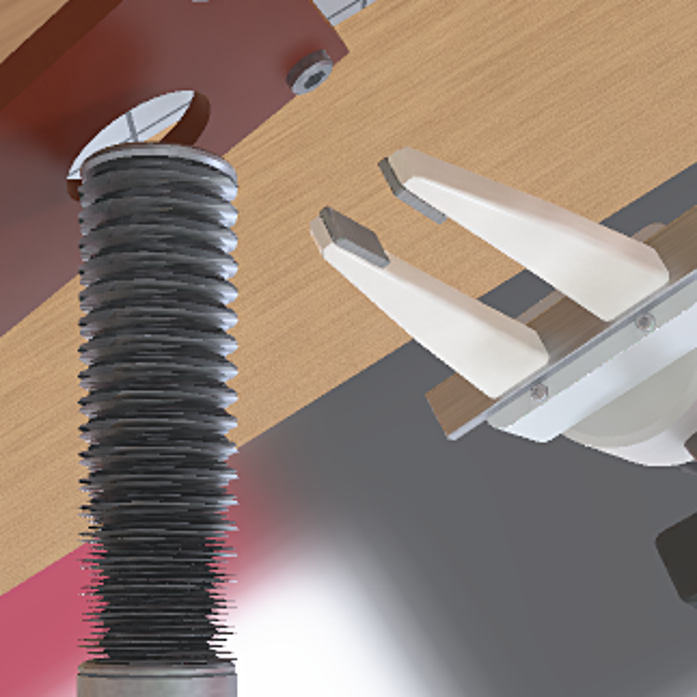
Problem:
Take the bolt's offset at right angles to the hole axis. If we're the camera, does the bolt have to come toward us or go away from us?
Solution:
away from us
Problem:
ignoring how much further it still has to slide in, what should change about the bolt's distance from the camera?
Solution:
make it farther
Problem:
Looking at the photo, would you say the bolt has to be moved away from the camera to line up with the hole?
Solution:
Yes
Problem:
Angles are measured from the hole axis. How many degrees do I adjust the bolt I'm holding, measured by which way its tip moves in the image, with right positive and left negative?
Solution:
-32°
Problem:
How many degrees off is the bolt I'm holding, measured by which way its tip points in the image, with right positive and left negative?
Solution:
32°
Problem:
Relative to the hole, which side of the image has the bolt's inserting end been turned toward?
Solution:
Right
